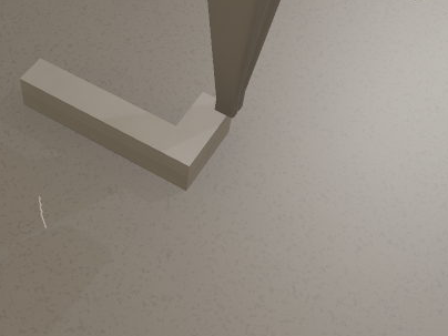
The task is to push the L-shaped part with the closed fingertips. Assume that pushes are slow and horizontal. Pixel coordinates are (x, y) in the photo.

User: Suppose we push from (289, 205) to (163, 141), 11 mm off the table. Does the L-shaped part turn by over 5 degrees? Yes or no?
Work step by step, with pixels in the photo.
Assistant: In the photo, it goes mostly left.
The center of mass is at (129, 123).
The push's line passes through the center of mass.
Pushing left, through the center of mass, slides it with almost no turn.
Answer: No
